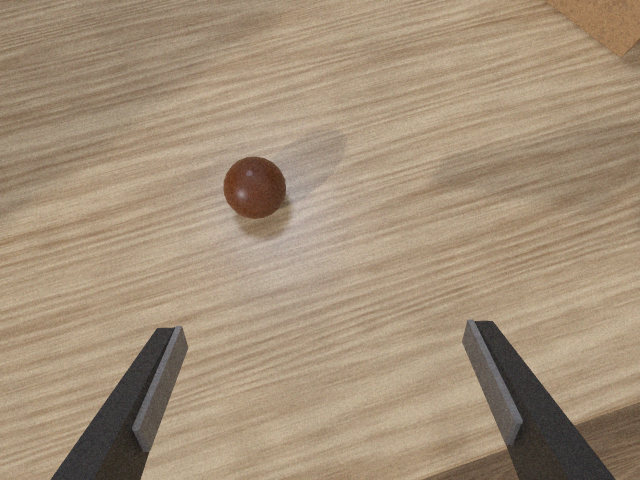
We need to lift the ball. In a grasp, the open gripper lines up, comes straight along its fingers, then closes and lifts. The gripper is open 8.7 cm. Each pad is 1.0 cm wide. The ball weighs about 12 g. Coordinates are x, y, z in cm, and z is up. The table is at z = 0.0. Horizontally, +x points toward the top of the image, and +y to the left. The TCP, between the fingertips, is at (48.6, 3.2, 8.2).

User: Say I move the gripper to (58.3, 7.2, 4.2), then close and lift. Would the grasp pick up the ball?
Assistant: No.

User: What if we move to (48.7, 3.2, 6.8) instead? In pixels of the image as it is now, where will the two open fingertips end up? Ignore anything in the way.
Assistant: (199, 337) and (450, 332)

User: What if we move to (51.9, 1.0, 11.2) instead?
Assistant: (243, 199) and (574, 191)

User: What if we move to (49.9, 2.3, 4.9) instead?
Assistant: (238, 309) and (454, 305)
